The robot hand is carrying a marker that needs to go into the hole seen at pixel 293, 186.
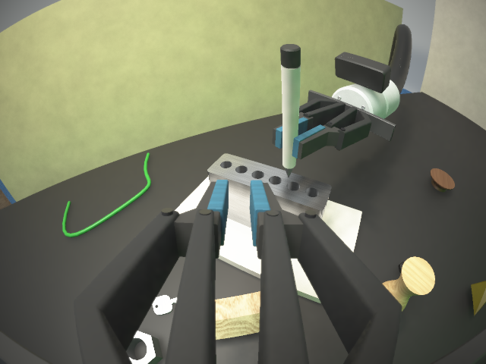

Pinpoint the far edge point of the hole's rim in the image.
(293, 181)

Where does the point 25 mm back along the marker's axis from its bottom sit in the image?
(289, 161)

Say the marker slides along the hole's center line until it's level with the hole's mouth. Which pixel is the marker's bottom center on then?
(288, 178)

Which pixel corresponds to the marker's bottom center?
(288, 177)

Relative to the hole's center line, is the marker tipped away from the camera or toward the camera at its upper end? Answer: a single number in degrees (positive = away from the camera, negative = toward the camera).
-13

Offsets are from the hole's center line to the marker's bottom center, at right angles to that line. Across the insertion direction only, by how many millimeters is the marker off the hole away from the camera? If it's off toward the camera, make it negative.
+11.8 mm

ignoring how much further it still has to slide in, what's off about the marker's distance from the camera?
it's too far

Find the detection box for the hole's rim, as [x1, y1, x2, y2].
[286, 181, 299, 190]

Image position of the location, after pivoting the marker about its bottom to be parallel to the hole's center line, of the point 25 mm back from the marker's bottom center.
(290, 158)
